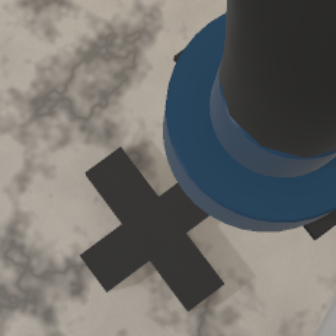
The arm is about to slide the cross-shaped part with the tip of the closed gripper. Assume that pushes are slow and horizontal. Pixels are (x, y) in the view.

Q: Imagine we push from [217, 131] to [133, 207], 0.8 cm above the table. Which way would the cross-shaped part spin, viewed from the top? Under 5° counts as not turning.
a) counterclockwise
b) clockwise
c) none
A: a
